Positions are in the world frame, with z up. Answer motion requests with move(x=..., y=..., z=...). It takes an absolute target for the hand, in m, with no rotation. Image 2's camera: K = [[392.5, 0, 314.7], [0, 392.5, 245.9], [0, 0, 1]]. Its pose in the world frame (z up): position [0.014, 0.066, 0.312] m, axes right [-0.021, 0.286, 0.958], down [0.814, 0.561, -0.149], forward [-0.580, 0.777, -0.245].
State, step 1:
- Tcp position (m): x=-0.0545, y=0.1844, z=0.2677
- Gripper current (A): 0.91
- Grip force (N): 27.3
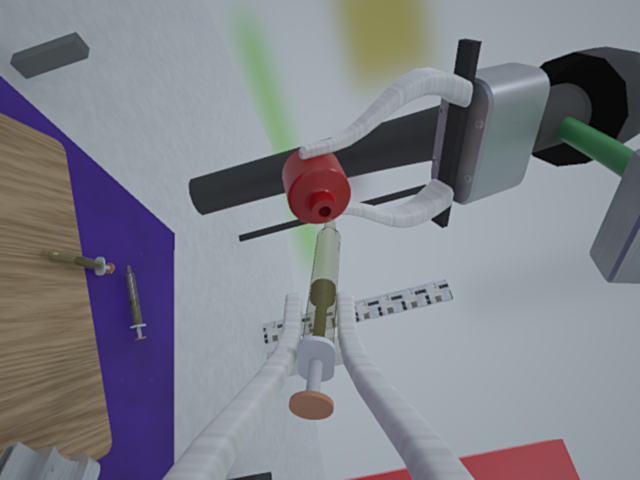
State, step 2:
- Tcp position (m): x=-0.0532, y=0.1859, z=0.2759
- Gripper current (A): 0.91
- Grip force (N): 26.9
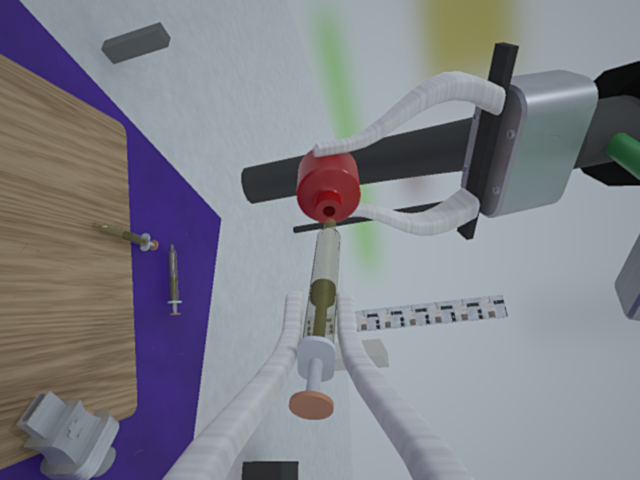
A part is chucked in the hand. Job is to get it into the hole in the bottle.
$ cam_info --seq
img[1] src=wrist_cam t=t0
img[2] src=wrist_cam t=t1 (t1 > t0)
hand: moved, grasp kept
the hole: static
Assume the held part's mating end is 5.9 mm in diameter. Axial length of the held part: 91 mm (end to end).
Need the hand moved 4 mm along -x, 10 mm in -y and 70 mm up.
move(x=-0.0572, y=0.1759, z=0.3459)
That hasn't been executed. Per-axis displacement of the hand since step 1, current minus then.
x=0.0013, y=0.0015, z=0.0082
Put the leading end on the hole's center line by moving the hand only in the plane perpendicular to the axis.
move(x=-0.0529, y=0.1868, z=0.2752)
